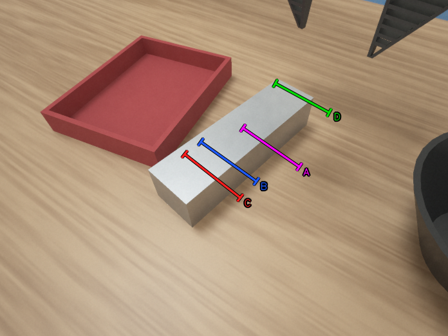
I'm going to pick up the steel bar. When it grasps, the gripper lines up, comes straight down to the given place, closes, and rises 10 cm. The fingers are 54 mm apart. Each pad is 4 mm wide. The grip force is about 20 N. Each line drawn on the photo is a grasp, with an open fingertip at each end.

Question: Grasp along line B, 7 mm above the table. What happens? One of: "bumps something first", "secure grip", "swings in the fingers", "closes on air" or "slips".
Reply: secure grip
